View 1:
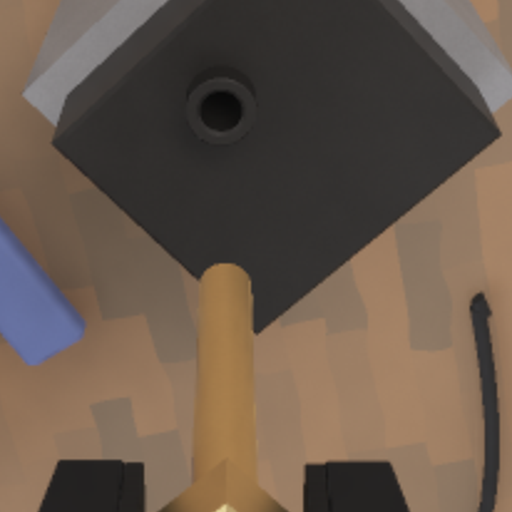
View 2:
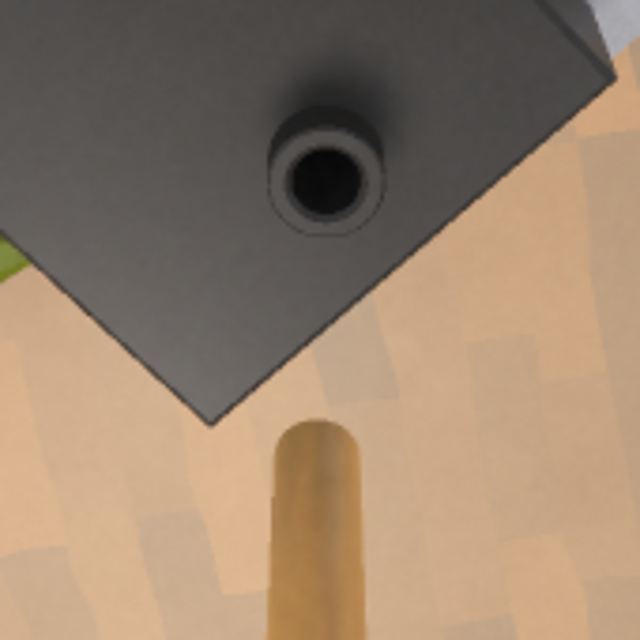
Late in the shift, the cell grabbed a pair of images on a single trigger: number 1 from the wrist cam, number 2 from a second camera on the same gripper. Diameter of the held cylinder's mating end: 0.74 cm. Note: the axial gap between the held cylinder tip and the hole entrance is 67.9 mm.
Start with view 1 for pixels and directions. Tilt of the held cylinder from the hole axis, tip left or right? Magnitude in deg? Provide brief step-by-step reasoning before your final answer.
Tip at (225, 286)
50 mm back along its center line: (224, 501)
If it were straight, that would be at (224, 501)
The difference has a component of 0.0 px left
At about 9.25 px/mm, that's 0.0 / 9.25 = 0.0 mm
Its rear end leans asin(0.0 / 50) = 0° that way
Answer: 0 degrees
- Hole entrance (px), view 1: (221, 113)
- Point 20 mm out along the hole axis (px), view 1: (220, 152)
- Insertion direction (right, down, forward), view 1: [0.01, -0.42, 0.91]
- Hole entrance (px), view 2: (326, 184)
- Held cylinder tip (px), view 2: (317, 458)
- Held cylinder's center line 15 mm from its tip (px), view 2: (316, 547)
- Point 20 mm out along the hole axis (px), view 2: (326, 252)
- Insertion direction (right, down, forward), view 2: [0.01, -0.42, 0.91]
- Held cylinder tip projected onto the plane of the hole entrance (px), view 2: (318, 175)
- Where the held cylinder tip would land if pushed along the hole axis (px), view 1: (225, 118)
